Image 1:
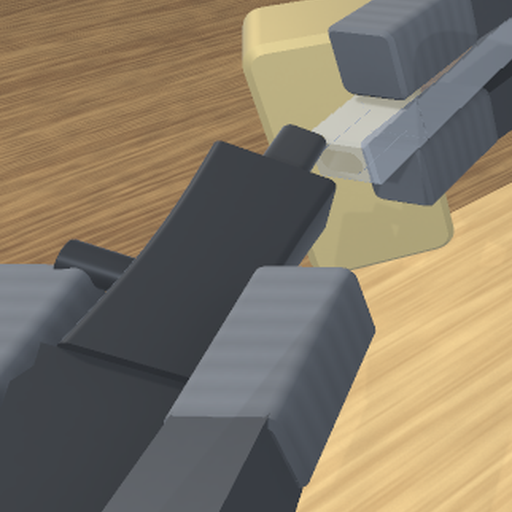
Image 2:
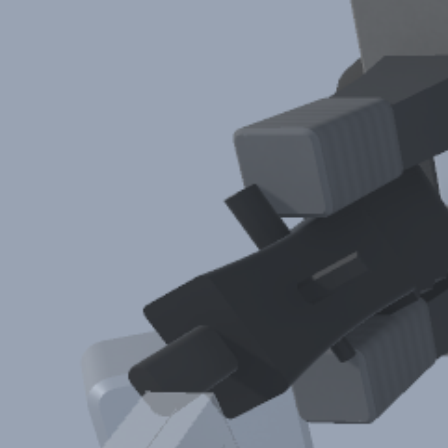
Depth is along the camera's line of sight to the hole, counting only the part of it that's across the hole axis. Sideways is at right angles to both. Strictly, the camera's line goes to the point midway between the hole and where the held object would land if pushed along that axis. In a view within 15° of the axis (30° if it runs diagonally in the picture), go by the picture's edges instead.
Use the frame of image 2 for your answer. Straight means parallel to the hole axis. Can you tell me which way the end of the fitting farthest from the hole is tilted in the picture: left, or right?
Right
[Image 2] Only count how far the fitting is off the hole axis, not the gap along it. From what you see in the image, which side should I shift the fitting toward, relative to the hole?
The right
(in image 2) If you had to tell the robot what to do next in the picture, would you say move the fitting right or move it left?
I'd say move it right.
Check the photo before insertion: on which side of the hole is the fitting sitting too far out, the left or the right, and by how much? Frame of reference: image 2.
The left, 4.3 mm
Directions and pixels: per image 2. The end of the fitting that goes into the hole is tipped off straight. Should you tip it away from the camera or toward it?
away
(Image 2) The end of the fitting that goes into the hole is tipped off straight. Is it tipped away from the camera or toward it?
toward
